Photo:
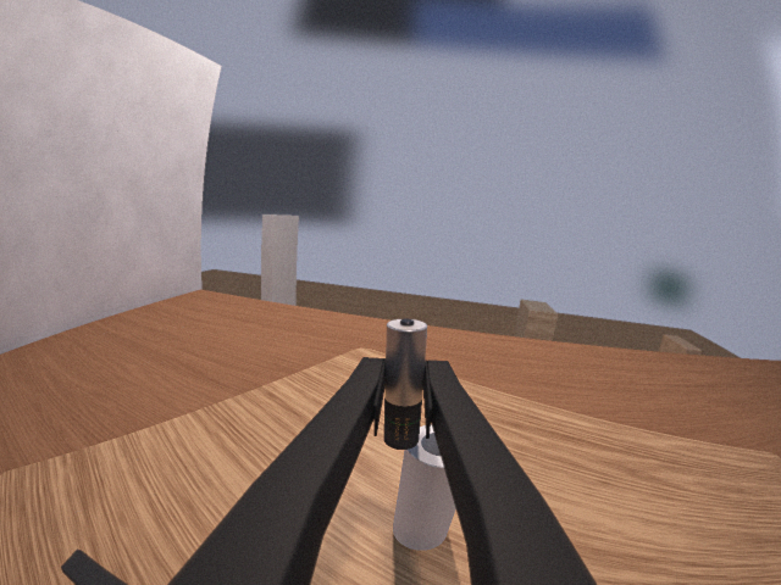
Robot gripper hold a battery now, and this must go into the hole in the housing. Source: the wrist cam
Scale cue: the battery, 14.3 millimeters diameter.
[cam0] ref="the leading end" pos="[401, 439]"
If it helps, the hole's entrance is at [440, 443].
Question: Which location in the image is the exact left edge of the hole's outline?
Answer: [421, 441]

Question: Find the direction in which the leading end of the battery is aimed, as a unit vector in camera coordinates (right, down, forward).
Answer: [-0.03, 0.98, 0.19]

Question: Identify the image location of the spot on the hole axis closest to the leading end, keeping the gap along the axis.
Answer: [441, 440]

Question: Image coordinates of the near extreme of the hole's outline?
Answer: [439, 456]

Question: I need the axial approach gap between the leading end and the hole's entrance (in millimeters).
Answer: 2.0

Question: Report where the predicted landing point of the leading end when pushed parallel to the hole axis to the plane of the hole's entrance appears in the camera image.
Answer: [400, 443]

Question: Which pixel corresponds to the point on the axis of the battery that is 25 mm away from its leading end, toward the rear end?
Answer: [404, 387]

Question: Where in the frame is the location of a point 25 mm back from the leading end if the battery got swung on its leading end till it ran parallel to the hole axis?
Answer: [407, 388]

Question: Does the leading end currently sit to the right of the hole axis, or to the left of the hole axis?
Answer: Left

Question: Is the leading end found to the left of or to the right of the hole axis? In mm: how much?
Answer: 16.2 mm left

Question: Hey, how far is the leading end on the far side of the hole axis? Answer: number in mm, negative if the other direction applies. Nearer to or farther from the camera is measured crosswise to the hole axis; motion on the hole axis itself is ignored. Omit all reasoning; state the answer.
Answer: -3.7

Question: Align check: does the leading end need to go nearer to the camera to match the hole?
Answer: No
